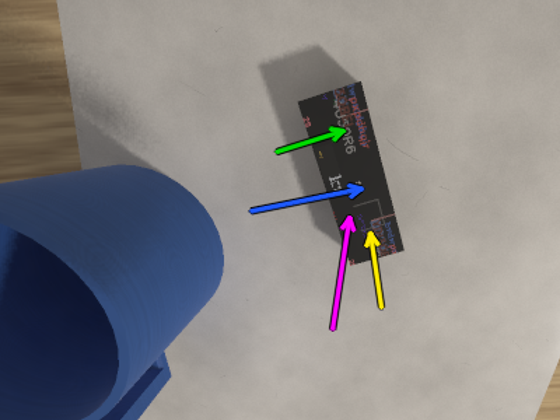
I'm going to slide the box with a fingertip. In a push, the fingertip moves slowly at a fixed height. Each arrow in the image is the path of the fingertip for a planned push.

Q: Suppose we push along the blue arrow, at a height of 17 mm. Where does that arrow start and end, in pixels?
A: From (251, 211) to (361, 188)

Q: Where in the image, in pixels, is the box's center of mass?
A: (355, 179)

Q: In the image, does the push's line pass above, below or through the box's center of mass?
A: Below it

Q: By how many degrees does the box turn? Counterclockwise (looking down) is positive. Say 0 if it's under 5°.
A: 20
